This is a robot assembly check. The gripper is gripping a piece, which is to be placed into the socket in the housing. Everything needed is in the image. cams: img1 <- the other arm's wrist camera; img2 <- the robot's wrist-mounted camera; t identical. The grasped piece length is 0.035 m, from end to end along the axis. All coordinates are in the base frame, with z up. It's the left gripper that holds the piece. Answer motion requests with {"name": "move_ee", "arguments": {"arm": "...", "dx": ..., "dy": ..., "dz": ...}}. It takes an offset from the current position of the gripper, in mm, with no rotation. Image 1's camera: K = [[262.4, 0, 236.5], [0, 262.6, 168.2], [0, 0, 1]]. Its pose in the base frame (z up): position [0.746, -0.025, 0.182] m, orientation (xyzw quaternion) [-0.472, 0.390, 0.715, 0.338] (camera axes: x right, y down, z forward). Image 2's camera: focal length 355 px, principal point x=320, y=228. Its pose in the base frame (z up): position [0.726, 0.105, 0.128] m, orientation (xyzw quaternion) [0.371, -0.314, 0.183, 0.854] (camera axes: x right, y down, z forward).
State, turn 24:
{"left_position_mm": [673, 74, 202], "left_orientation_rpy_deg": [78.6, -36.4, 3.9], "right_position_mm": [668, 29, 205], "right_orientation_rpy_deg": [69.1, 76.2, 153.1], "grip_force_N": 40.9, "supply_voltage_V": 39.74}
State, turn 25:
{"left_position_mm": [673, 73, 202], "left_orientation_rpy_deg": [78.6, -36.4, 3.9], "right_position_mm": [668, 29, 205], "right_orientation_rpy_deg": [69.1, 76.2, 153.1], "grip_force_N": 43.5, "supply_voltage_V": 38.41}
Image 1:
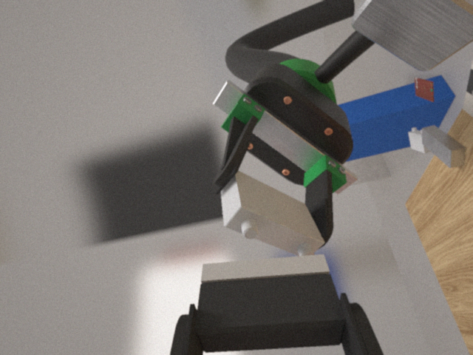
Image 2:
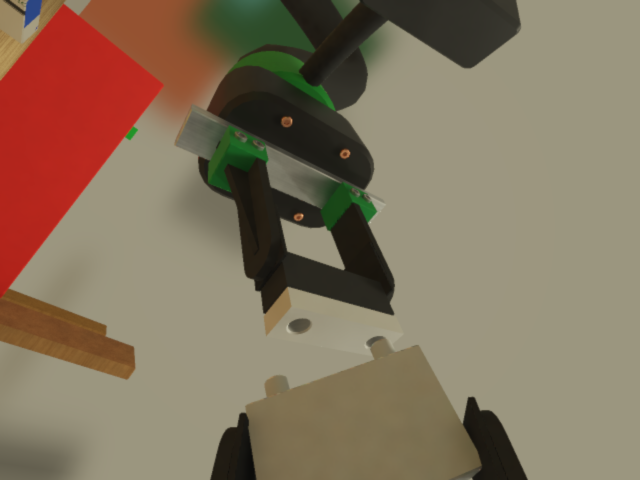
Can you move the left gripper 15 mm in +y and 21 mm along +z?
{"name": "move_ee", "arguments": {"arm": "left", "dx": 0, "dy": 15, "dz": 21}}
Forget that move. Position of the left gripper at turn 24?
[673, 74, 202]
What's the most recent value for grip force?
43.5 N
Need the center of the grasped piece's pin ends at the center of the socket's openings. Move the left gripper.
{"name": "move_ee", "arguments": {"arm": "left", "dx": 0, "dy": -11, "dz": 7}}
